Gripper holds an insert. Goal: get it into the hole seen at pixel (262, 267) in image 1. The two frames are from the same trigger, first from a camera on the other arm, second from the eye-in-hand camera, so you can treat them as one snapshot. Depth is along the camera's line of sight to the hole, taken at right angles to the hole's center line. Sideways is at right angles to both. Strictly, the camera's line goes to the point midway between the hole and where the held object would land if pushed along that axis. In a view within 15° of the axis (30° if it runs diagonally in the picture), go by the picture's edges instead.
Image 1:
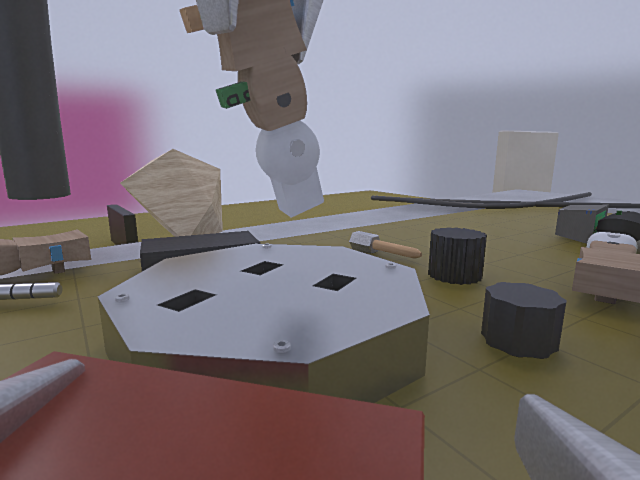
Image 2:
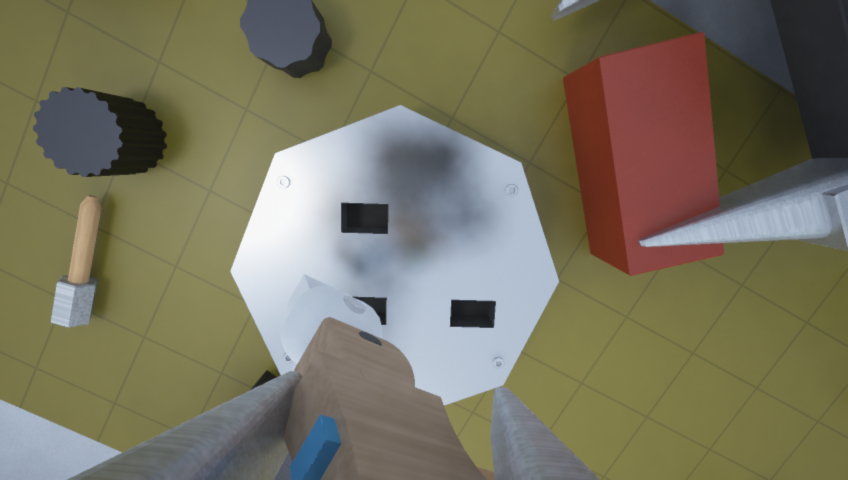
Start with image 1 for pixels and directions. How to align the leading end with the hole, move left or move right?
left

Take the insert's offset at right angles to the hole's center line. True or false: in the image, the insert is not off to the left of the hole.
True

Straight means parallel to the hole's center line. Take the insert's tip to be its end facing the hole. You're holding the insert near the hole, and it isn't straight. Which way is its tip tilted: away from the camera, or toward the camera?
away

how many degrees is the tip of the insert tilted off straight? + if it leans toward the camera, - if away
-17°

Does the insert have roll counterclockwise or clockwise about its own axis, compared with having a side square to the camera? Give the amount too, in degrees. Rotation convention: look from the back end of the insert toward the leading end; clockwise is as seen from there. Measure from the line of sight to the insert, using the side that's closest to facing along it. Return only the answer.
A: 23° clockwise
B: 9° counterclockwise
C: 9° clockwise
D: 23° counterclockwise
D

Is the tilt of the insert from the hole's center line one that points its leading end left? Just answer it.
no

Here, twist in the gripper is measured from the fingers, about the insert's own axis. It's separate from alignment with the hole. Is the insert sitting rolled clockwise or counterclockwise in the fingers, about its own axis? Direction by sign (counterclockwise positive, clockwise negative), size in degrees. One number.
-31

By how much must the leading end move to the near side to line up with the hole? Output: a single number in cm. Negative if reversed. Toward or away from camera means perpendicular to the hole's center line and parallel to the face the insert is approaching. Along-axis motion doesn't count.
0.0

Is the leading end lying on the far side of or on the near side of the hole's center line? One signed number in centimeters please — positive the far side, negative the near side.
0.0

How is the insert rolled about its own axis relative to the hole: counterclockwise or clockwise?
clockwise

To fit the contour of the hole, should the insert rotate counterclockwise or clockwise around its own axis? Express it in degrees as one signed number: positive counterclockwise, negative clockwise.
30

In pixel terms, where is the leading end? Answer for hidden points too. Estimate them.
[301, 206]

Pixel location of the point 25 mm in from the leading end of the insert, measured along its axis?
[285, 142]

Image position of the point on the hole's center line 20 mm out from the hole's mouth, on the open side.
[260, 216]

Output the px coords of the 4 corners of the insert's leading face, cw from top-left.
[280, 210], [311, 196], [323, 202], [291, 217]

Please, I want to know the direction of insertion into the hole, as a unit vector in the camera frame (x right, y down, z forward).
[0.00, 0.97, 0.24]

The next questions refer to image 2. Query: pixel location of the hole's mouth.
[363, 310]

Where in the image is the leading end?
[319, 298]

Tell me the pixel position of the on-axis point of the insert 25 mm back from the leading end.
[335, 337]

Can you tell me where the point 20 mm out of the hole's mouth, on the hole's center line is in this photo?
[355, 335]

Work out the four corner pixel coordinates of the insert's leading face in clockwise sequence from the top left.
[304, 274], [349, 294], [333, 321], [288, 302]

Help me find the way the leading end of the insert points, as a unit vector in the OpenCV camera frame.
[-0.37, -0.22, 0.90]

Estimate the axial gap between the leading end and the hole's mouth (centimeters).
2.4

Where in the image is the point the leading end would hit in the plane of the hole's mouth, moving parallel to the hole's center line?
[336, 275]

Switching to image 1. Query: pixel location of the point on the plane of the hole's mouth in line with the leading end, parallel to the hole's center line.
[302, 266]
